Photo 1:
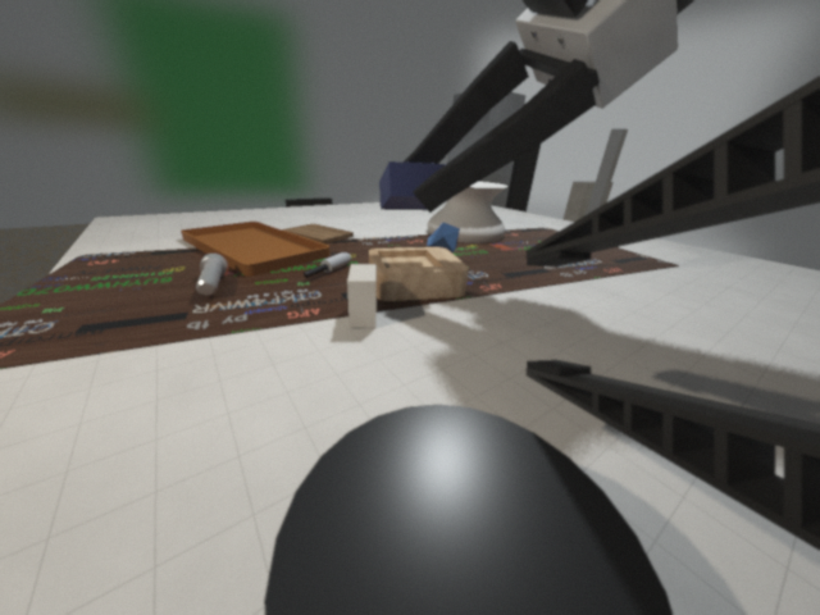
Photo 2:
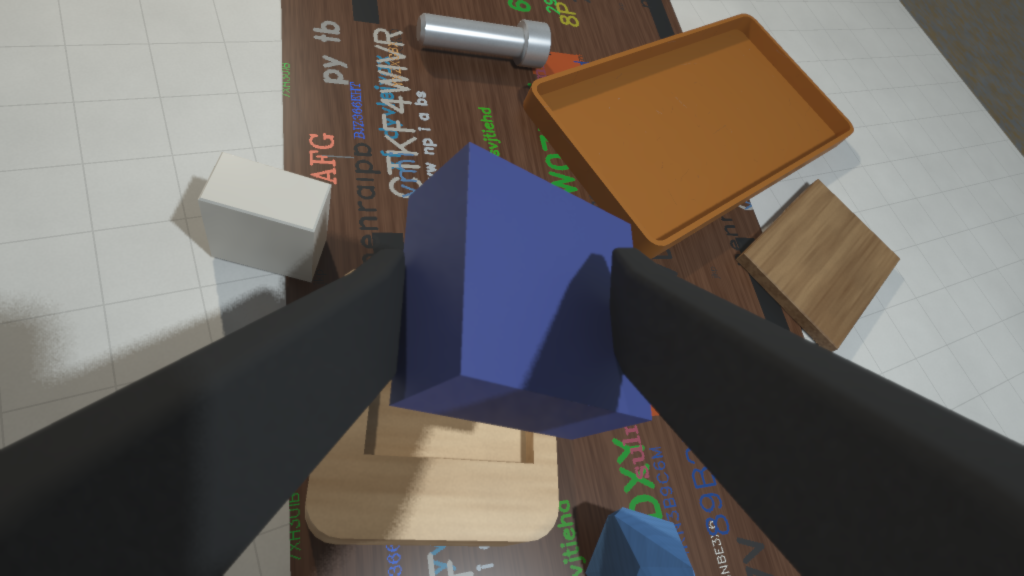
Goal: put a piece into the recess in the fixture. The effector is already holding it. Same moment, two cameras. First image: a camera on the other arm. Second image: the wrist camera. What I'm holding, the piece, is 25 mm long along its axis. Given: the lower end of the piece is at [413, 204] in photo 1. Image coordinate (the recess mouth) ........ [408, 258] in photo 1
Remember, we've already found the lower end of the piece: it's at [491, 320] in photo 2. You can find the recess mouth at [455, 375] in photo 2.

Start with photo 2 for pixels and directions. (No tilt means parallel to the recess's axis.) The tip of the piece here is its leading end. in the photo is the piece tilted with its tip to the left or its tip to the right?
left
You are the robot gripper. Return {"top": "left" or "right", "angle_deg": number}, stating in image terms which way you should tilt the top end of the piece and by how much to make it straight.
{"top": "left", "angle_deg": 20.8}
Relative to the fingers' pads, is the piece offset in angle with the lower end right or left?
left
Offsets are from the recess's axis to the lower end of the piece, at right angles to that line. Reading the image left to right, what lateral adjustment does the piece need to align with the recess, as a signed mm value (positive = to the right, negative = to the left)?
+3 mm
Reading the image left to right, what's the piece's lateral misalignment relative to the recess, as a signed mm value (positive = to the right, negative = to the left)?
-3 mm
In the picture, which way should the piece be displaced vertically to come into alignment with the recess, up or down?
Up
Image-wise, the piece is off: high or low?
Low
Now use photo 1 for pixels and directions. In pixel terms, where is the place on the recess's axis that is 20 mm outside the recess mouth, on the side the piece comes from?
[409, 236]
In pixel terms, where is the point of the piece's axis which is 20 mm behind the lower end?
[413, 179]
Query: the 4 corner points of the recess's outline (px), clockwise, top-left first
[377, 250], [426, 249], [443, 266], [386, 268]
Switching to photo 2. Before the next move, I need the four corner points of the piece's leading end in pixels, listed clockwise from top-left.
[408, 196], [563, 261], [571, 439], [388, 405]
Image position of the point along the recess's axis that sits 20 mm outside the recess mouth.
[472, 353]
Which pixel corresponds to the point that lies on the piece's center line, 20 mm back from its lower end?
[547, 291]
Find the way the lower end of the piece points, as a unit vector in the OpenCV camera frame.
[-0.63, 0.35, 0.69]
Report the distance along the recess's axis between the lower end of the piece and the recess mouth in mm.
48 mm
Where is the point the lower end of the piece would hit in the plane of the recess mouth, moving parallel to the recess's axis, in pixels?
[447, 380]
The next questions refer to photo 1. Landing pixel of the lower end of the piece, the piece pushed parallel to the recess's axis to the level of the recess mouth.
[410, 258]
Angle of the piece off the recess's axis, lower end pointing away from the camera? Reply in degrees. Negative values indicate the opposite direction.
-20.3
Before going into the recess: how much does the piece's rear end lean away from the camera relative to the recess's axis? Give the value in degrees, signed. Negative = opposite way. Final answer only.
20.3
